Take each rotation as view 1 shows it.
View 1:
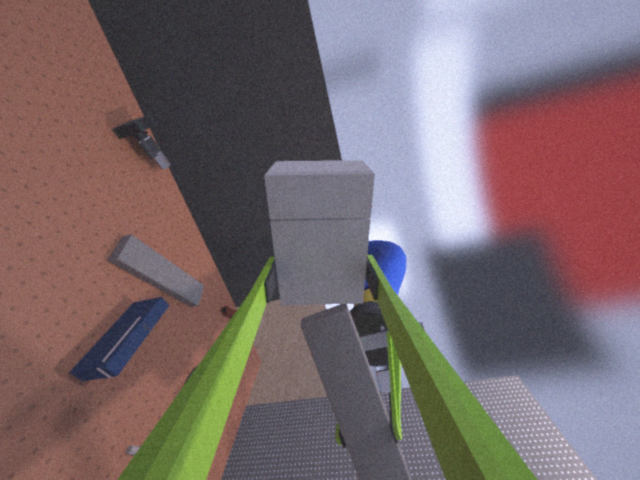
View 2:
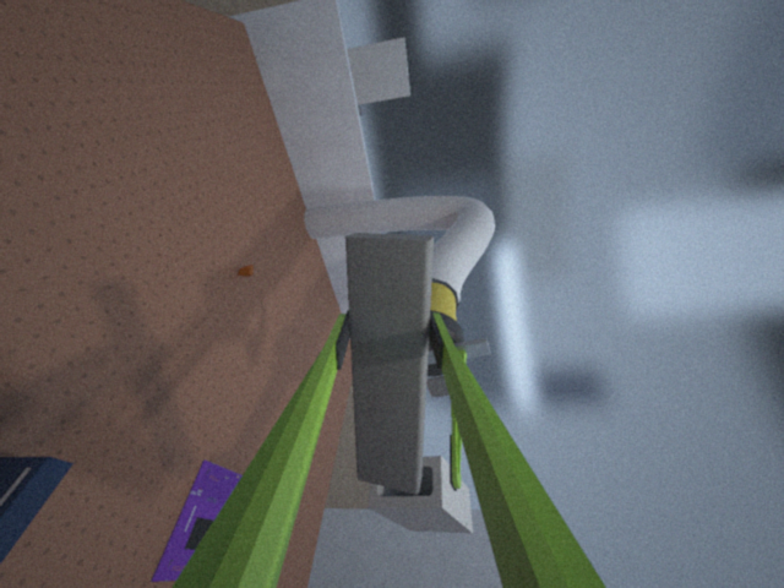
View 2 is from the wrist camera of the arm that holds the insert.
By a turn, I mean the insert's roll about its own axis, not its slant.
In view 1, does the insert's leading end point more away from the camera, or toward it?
toward
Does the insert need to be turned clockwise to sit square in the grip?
yes
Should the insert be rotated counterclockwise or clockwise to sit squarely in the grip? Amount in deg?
clockwise, 15 degrees
